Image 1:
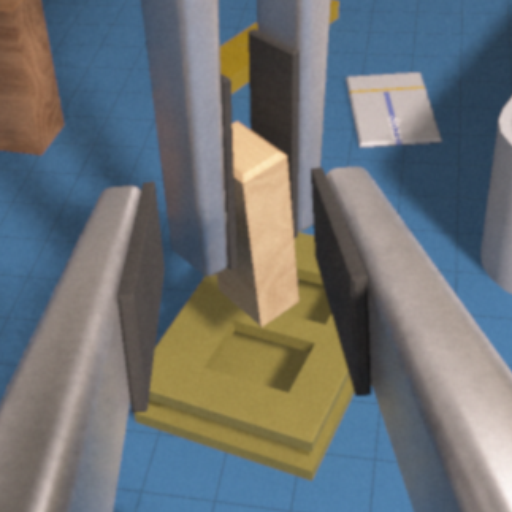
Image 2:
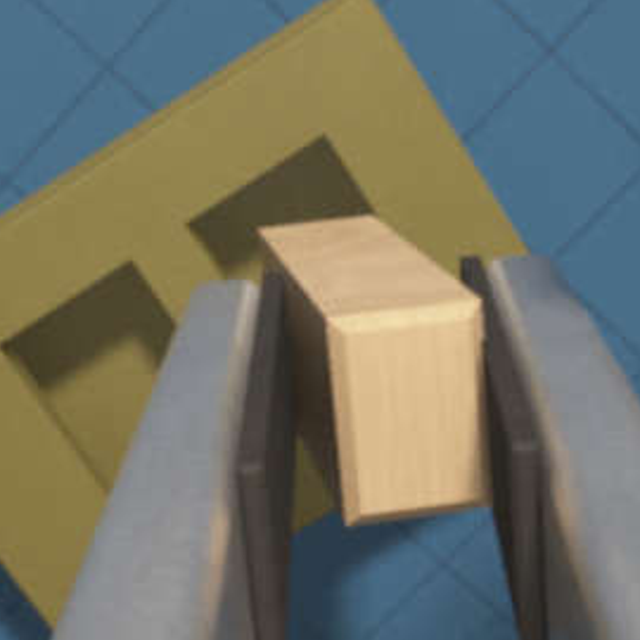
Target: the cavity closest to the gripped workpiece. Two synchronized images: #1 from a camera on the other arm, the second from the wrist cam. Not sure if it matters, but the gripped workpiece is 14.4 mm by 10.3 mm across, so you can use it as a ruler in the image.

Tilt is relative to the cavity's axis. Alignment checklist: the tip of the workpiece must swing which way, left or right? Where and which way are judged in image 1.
left
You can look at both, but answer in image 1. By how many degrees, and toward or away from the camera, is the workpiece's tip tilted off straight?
7 degrees, away from the camera.
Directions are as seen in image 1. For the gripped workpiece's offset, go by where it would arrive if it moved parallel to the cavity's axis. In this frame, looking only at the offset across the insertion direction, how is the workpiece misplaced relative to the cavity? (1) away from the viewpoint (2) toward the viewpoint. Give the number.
2
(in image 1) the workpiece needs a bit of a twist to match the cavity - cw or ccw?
ccw
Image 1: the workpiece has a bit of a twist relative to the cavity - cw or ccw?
cw
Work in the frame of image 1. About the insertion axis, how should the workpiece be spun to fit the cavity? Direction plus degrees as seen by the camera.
CCW 28°
